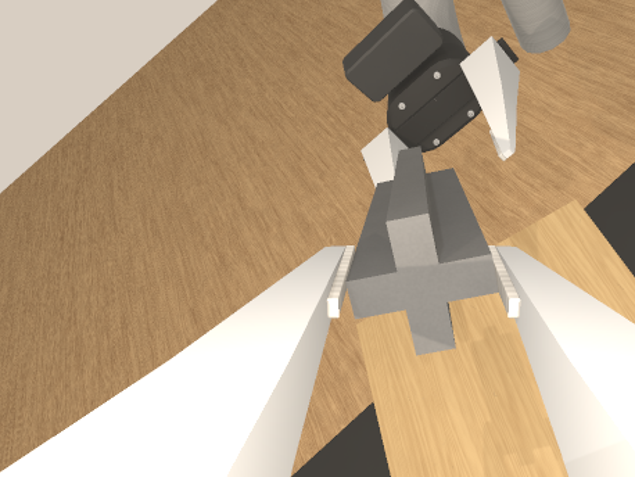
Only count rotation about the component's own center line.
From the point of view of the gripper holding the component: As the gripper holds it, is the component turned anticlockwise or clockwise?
Anticlockwise
